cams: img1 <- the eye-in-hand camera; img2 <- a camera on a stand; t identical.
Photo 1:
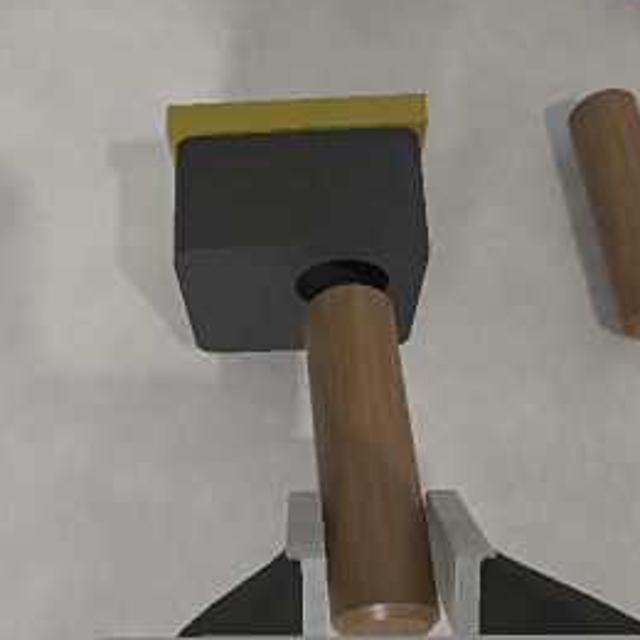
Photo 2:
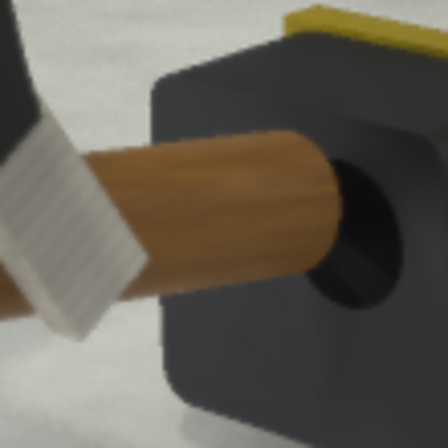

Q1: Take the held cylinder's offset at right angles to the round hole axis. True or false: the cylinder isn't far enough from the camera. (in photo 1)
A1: True
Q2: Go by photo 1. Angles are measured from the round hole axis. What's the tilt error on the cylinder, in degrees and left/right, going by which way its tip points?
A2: 3° left
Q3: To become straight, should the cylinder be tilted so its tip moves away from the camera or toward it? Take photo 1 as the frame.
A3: It should be tilted so its tip moves toward the camera.
